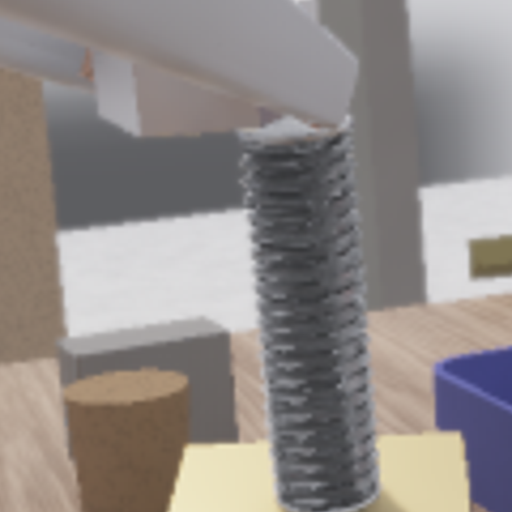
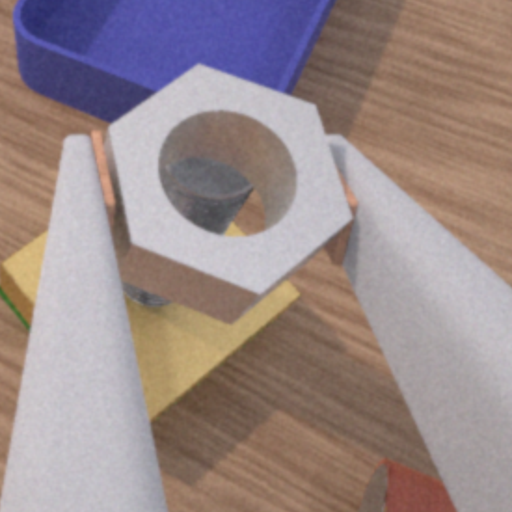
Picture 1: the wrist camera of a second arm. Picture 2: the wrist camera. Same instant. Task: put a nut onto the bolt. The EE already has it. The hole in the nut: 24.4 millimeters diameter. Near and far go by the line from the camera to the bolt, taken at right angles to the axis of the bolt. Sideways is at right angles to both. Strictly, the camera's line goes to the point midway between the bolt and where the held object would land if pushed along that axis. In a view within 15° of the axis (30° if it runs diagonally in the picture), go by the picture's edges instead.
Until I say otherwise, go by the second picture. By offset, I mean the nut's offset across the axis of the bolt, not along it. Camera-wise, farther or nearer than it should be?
Nearer
